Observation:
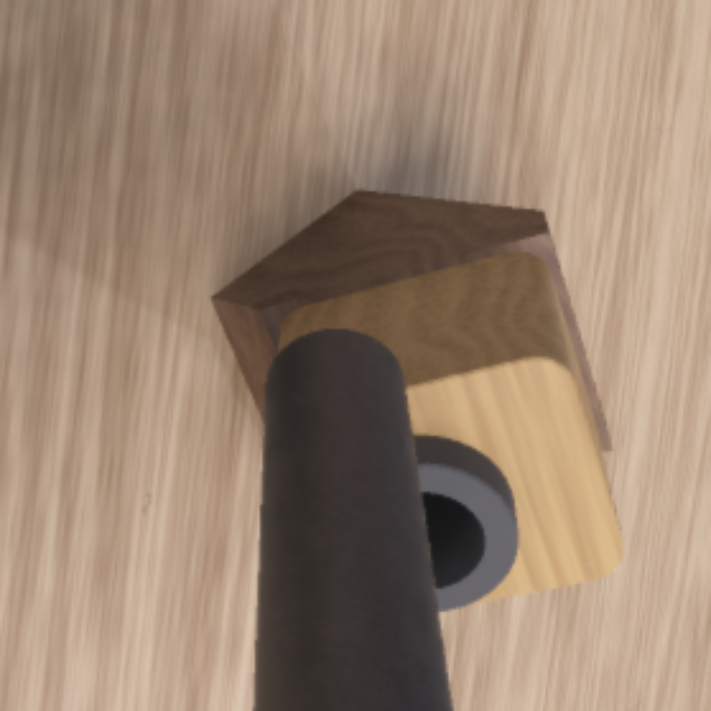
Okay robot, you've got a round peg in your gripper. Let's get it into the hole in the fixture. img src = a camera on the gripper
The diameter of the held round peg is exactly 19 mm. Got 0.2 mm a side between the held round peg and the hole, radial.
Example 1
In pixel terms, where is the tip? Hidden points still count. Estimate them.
(334,382)
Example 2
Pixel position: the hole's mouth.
(422,542)
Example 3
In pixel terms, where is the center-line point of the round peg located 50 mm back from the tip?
(349,652)
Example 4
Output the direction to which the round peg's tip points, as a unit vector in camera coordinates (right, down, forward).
[0.02, -0.43, 0.90]
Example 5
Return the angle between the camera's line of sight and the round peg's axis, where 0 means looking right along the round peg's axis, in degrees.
33°
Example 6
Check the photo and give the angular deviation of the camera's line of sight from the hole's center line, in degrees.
40°
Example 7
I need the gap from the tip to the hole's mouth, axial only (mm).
9.2 mm
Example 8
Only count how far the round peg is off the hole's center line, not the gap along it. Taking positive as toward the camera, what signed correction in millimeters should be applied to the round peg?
-34.8 mm
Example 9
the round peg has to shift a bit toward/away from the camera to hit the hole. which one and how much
away, 34.8 mm
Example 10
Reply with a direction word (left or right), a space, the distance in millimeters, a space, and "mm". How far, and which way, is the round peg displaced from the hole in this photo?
left 13.3 mm
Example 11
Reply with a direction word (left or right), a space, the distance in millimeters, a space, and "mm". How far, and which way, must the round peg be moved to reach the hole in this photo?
right 13.3 mm
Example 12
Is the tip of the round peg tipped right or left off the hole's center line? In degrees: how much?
Left, 4°
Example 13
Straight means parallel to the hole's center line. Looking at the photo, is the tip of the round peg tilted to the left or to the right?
To the left.
